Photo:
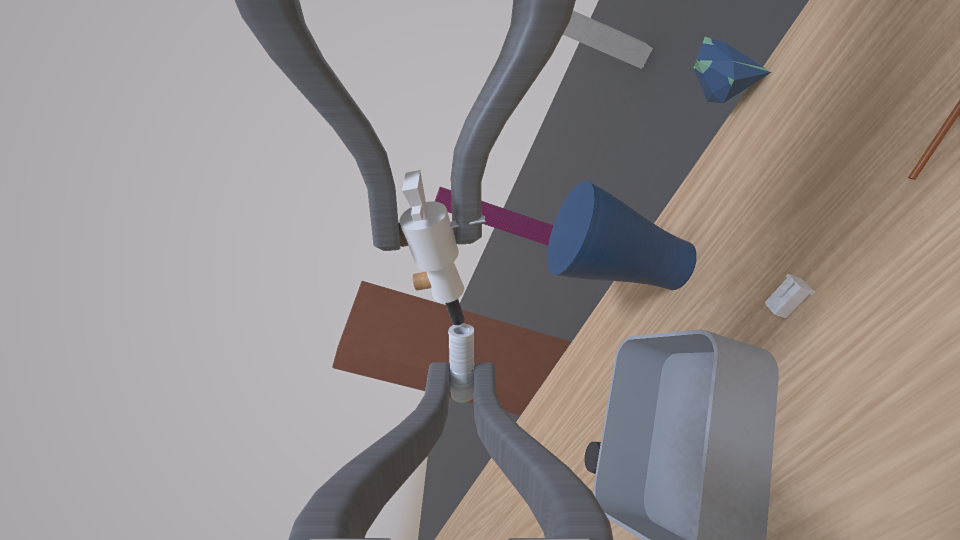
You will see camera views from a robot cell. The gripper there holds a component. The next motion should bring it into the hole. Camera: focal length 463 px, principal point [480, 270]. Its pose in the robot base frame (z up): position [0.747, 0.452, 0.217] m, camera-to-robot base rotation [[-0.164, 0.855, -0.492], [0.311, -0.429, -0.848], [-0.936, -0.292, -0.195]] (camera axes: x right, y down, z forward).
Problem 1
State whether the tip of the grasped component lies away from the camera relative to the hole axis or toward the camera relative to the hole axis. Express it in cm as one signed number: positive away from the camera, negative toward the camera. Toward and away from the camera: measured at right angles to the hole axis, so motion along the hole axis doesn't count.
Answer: 0.19

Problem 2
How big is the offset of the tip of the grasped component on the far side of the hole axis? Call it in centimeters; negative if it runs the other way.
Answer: 0.19

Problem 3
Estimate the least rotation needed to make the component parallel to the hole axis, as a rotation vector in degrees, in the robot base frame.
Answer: [-7, -11, 13]

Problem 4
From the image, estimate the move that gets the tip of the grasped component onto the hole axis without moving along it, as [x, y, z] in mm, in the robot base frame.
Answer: [1.3, 1.4, -0.9]

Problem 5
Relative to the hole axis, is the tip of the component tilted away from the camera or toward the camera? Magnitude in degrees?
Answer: 14° away
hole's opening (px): [461, 330]
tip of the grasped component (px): [458, 320]
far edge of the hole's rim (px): [461, 326]
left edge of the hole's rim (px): [454, 330]
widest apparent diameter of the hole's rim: 14 px
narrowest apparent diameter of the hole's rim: 8 px
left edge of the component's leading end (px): [451, 321]
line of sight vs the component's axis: 45°
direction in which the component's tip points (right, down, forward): [0.20, 0.75, 0.64]
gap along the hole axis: 0.26 cm
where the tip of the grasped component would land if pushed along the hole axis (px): [458, 327]
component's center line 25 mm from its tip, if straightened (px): [456, 253]
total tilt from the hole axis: 19°
